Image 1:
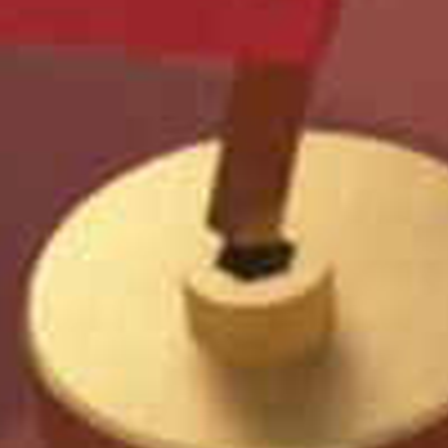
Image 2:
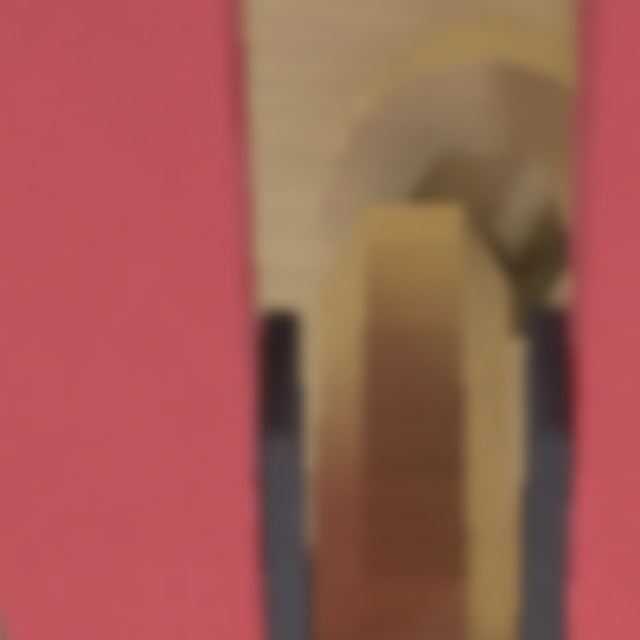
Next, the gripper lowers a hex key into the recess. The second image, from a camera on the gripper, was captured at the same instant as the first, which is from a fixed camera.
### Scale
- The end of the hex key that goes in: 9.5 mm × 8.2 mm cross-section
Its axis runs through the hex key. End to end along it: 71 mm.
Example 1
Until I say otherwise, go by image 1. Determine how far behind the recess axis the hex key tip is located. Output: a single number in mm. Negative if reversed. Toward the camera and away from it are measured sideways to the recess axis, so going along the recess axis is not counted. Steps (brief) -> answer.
Image 1: tip at (243, 225), recess at (255, 256)
Image 2: tip at (413, 281), recess at (481, 246)
Let g be the gap along the axis, d the offset away from image 1's camera, and s the offset to the right in image 1
s ≈ -1.0 mm
In image 1 it looks 3.5 mm out along the axis: 0.77 g + 0.64 d = 3.5
In image 2 it looks -3.0 mm across the axis (right is positive): 0.9 d + 0.44 s = -3.0
Solving: g = 6.9 mm, d = -2.8 mm
So: -2.8
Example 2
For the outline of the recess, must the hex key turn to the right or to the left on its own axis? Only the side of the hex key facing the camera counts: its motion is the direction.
Left
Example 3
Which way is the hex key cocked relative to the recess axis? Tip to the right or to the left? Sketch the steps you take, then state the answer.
Tip at (243, 225)
20 mm back along its center line: (274, 81)
If it were straight, that would be at (228, 83)
The difference has a component of 45.4 px to the right
At about 9.42 px/mm, that's 45.4 / 9.42 = 4.8 mm
Its back end leans asin(4.8 / 20) = 14° that way, so its tip points to the left
So: Left
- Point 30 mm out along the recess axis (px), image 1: (233, 43)
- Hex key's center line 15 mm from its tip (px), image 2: (414, 454)
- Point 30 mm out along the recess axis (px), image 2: (440, 445)
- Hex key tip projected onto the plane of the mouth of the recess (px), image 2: (423, 240)
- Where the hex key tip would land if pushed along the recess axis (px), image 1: (248, 273)
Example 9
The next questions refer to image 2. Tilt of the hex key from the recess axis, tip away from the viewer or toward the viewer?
Toward
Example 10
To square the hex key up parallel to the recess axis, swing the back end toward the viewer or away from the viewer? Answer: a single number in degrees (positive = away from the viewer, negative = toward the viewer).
-12
